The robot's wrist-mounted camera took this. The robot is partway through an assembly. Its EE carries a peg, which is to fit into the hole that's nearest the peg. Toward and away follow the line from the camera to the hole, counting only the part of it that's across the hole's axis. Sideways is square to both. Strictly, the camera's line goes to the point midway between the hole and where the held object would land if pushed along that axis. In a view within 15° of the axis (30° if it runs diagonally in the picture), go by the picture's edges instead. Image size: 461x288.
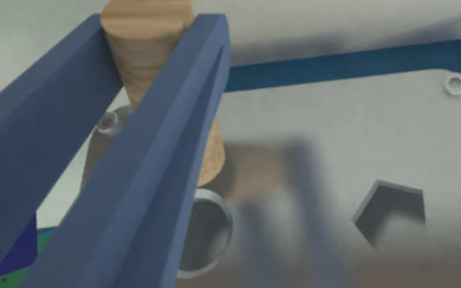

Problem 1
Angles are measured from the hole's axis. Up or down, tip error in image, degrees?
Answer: Down 22°

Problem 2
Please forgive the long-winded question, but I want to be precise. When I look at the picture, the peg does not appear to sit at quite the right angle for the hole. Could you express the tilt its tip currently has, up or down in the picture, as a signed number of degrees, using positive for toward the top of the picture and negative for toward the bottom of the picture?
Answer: -22°

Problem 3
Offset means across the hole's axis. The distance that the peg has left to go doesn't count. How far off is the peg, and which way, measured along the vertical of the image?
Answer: 14 mm toward the top

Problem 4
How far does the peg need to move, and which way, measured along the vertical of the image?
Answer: 14 mm toward the bottom

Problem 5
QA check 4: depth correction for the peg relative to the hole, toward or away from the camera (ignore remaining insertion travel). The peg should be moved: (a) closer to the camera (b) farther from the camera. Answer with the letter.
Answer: a

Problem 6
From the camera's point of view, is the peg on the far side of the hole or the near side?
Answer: The far side
